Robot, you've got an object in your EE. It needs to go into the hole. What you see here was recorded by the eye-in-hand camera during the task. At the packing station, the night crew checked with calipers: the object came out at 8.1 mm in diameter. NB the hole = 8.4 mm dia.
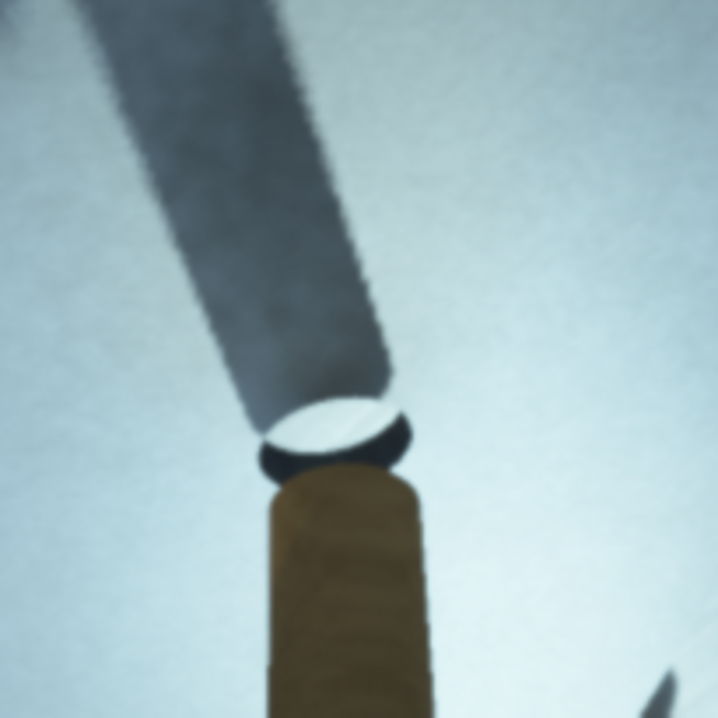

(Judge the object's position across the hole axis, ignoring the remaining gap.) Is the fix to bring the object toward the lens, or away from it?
Toward the lens, 1 mm.
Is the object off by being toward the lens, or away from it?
Away from the lens, 1 mm.
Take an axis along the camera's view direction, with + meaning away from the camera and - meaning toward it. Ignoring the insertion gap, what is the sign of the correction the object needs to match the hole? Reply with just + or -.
-
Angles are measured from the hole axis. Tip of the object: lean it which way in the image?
Left
